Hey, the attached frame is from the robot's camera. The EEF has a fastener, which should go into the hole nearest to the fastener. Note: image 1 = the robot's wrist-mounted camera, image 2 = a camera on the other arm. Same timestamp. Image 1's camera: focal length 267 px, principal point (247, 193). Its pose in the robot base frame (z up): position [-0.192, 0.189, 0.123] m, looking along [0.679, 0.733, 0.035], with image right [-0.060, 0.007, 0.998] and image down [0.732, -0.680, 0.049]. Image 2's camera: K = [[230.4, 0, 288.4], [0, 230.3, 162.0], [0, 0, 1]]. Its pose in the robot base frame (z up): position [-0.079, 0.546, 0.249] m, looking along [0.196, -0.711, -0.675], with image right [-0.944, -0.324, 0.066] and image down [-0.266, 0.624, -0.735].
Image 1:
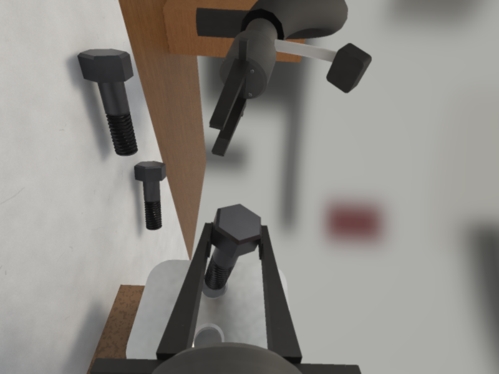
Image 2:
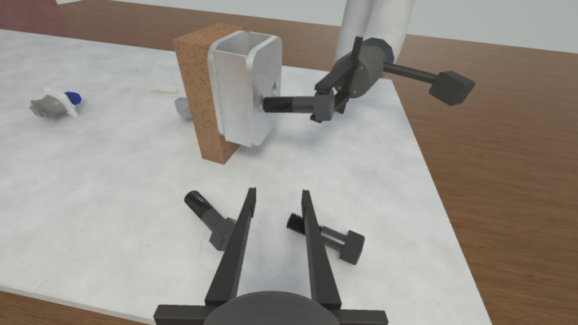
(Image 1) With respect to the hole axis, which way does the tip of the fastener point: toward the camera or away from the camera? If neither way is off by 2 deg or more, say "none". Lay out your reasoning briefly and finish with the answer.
Tip at (215, 280)
50 mm back along its center line: (228, 248)
If it were straight, that would be at (213, 245)
The difference has a component of 2.8 px toward the camera
At about 1.11 px/mm, that's 2.8 / 1.11 = 2.5 mm
Its tail end leans asin(2.5 / 50) = 3° that way, so its tip points away from the camera
Answer: Away
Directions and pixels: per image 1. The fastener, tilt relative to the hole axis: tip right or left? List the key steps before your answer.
Tip at (215, 280)
50 mm back along its center line: (228, 248)
If it were straight, that would be at (213, 245)
The difference has a component of 14.6 px right
At about 1.35 px/mm, that's 14.6 / 1.35 = 10.8 mm
Its tail end leans asin(10.8 / 50) = 12° that way, so its tip points left
Answer: Left
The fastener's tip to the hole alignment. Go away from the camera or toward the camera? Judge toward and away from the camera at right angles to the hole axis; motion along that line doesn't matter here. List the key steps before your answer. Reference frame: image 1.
Image 1: tip at (215, 280), hole at (213, 285)
Image 2: tip at (265, 104), hole at (261, 104)
Let g be the gap along the axis, d the offset away from image 1's camera, and s the offset to the right in image 1
s ≈ 1.5 mm
In image 1 it looks 4.1 mm out along the axis: 0.47 g + 0.88 d - 0.01 s = 4.1
In image 2 it looks 4.3 mm out along the axis: 0.93 g - 0.28 d - 0.23 s = 4.3
Solving: g = 5.5 mm, d = 1.7 mm
Answer: Toward
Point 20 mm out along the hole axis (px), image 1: (212, 273)
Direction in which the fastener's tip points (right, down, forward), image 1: [-0.28, 0.69, 0.67]
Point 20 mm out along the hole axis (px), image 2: (276, 107)
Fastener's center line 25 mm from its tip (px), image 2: (284, 104)
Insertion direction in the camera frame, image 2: [-0.94, -0.27, 0.20]
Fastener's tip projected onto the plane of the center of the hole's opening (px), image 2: (261, 103)
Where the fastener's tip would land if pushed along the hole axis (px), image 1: (215, 283)
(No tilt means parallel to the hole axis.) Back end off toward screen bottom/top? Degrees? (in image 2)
Toward screen top, 12°
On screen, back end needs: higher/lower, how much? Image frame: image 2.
Lower, 12°
